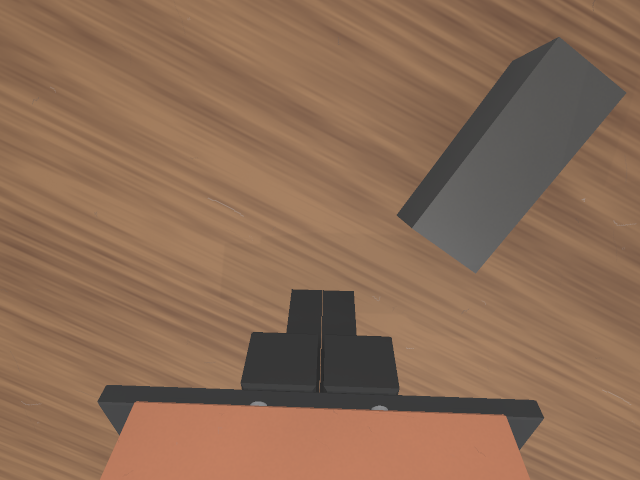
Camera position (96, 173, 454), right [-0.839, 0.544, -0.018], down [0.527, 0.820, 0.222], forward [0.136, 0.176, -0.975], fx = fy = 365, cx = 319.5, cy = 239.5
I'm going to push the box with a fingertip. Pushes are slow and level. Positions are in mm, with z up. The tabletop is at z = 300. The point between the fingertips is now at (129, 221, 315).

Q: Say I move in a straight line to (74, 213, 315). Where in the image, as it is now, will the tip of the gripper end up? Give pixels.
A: (433, 214)

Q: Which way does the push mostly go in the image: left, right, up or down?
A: right

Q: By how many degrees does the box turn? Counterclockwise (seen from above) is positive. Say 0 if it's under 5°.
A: 0
